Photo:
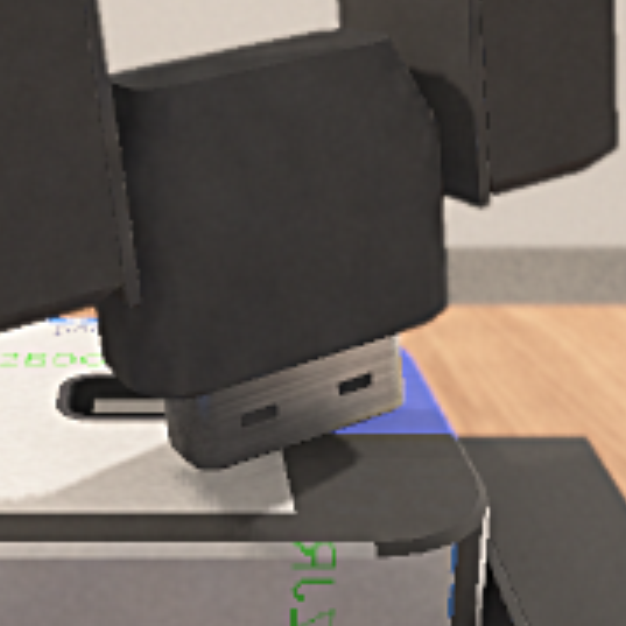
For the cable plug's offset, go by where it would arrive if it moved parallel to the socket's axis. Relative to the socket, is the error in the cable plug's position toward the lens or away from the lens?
Toward the lens
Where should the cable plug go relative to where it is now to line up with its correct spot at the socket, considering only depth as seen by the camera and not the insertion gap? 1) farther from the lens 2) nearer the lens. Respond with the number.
1
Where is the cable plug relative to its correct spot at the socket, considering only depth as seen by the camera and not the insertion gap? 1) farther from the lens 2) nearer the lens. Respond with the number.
2
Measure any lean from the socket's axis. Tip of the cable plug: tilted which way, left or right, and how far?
7° to the right
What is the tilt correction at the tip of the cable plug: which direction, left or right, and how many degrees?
Left, 7°
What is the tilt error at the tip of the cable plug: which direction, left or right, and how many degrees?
Right, 7°
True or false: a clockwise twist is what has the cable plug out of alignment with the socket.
False
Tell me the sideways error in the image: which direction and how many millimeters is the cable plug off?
Right, 7.5 mm
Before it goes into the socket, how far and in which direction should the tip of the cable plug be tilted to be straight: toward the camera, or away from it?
3° toward the camera
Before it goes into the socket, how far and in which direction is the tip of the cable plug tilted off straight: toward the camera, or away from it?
3° away from the camera
